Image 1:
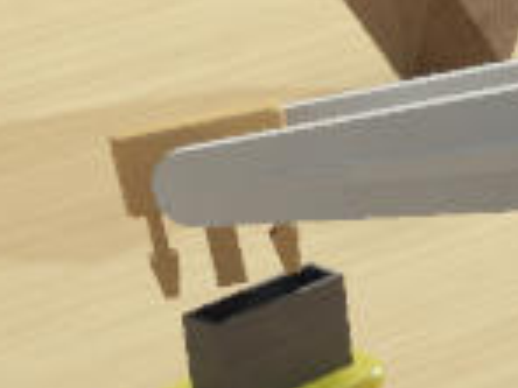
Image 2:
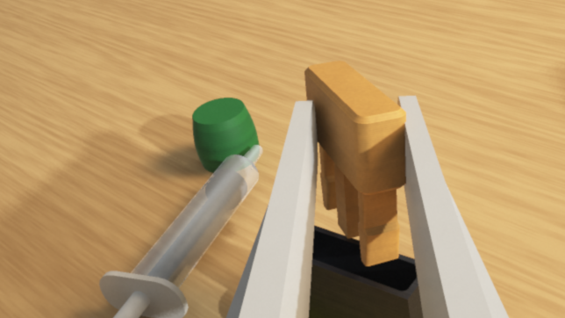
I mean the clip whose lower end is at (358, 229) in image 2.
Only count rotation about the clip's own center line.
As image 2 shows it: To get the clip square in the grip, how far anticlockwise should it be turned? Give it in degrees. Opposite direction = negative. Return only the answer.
-20
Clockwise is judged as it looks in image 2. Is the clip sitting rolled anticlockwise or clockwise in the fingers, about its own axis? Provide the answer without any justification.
Anticlockwise
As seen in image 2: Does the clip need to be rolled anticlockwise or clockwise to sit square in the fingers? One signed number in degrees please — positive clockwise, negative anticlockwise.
20
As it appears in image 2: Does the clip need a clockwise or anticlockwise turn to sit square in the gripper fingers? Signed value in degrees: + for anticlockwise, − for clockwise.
-20
